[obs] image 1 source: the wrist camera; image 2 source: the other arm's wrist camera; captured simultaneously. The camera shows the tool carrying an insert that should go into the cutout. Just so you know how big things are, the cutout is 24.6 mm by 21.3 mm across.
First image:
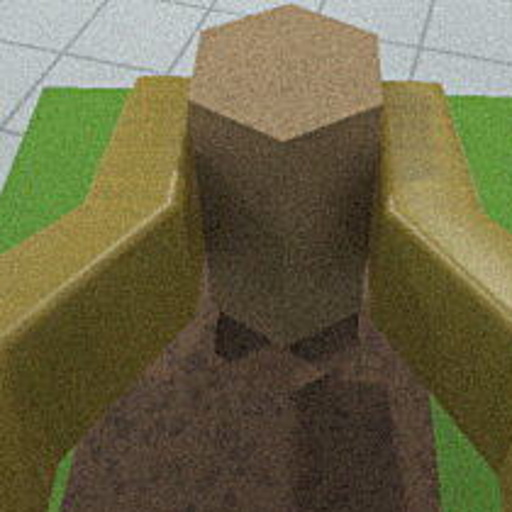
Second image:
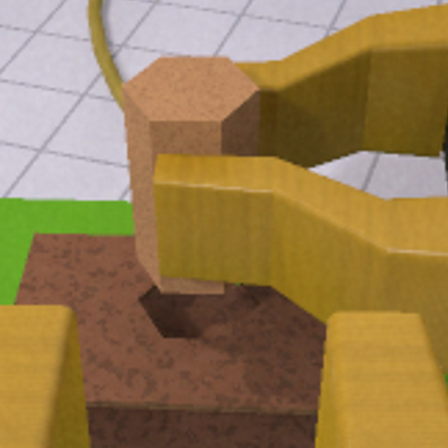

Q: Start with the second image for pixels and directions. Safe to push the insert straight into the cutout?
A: Yes. It's lined up and straight, so push it straight in.
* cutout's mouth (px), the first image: (288, 317)
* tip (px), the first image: (287, 272)
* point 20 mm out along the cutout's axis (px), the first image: (287, 235)
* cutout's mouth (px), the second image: (198, 301)
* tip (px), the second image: (196, 258)
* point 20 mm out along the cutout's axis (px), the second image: (196, 224)
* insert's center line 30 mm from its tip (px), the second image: (191, 128)
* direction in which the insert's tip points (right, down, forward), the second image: [0.02, 0.71, 0.70]
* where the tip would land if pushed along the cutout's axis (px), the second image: (198, 301)
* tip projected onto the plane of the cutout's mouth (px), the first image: (288, 317)
